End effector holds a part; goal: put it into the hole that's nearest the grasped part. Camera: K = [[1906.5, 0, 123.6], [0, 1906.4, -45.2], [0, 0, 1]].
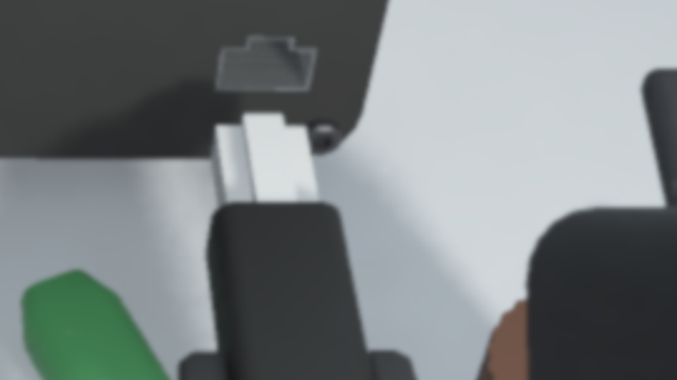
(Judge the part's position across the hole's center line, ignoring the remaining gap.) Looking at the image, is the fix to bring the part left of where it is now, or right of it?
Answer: The fix is to bring it right.
